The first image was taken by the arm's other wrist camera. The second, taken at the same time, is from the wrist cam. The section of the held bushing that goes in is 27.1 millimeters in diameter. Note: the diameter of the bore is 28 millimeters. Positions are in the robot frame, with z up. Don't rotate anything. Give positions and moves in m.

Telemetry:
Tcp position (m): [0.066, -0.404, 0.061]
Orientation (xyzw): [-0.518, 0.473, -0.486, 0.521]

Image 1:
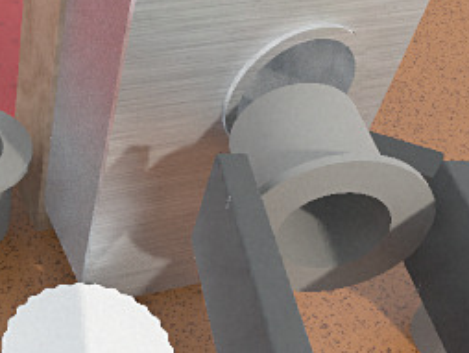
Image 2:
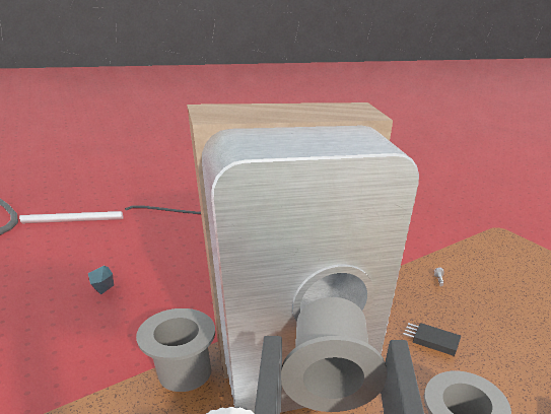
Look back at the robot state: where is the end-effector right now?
[0.066, -0.404, 0.061]

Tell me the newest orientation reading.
[-0.518, 0.473, -0.486, 0.521]
